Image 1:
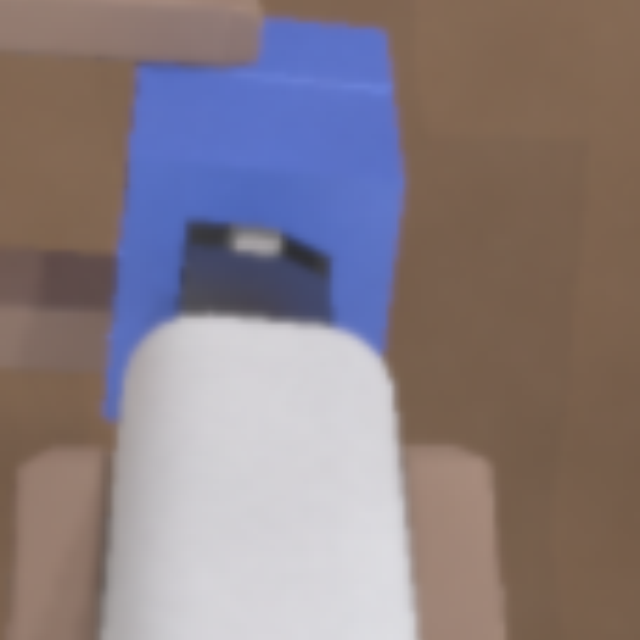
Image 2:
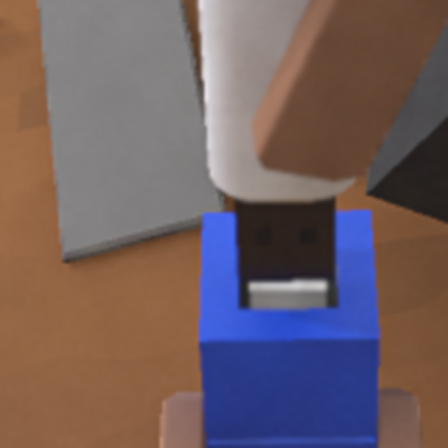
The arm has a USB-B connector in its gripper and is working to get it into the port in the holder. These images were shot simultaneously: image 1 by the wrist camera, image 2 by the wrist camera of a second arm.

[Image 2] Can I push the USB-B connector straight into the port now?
Yes. It's lined up and straight, so push it straight in.
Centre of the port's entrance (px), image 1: (252, 301)
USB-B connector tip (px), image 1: (252, 323)
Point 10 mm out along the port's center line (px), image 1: (252, 386)
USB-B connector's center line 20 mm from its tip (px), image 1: (254, 510)
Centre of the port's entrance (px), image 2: (287, 273)
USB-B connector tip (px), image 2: (286, 250)
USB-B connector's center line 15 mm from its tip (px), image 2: (283, 118)
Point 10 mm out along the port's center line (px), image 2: (286, 189)
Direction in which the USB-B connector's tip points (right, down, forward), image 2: [0.03, 0.80, 0.61]
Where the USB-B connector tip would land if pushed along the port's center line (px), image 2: (286, 273)
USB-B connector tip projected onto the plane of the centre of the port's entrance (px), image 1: (252, 300)
